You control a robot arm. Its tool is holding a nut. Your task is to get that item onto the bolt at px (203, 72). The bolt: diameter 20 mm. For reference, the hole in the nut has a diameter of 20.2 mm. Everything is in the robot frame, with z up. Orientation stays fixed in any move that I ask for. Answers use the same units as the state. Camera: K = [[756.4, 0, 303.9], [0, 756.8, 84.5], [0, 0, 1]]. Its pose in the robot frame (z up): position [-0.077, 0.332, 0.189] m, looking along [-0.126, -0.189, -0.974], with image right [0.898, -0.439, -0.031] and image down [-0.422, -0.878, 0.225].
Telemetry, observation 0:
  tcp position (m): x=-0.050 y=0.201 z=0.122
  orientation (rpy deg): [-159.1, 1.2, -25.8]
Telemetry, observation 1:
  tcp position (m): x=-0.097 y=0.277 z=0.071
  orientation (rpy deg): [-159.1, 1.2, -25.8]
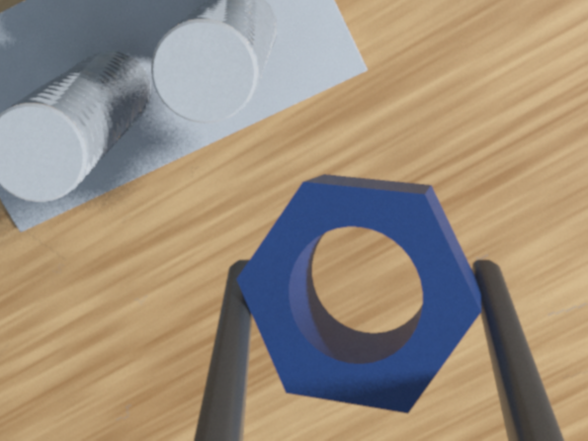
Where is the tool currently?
x=-0.097 y=0.277 z=0.071
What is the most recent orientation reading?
[-159.1, 1.2, -25.8]
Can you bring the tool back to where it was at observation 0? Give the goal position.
x=-0.050 y=0.201 z=0.122
